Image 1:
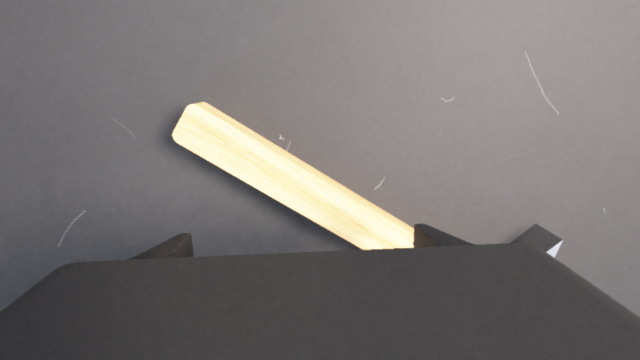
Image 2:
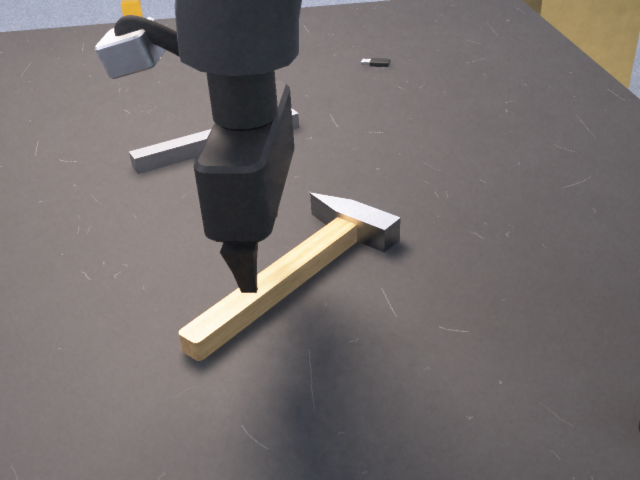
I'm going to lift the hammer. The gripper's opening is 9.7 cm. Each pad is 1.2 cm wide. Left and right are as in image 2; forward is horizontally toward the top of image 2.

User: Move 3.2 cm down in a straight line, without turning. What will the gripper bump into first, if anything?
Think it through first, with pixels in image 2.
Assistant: Path of the gripper's tip: (261, 251) to (264, 284)
Height above the table: 5.6 cm to 2.4 cm
Nothing is in the way.
Answer: Nothing
